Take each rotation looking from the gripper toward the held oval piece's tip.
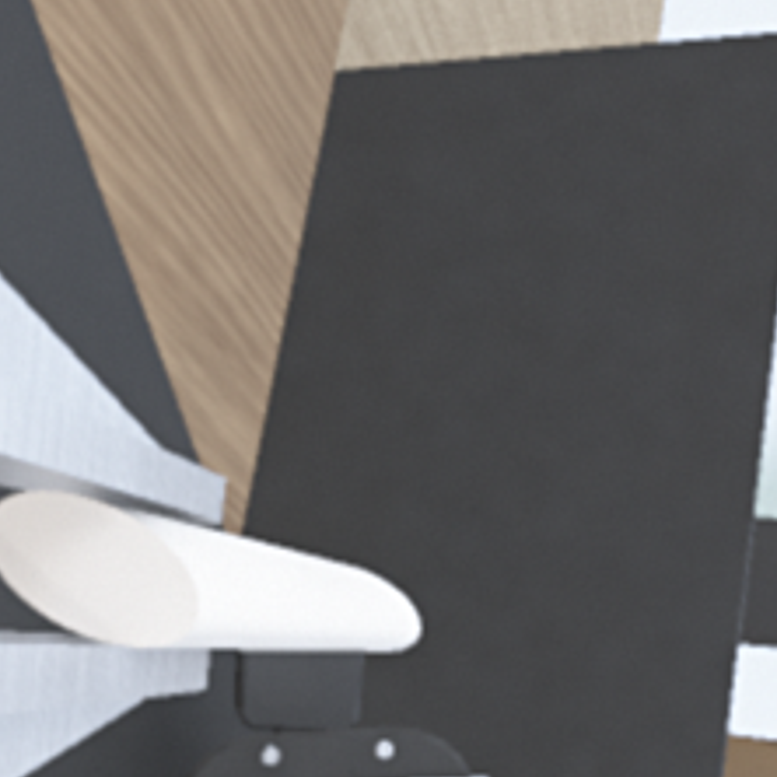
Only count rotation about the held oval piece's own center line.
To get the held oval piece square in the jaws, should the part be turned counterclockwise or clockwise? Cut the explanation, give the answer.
counterclockwise
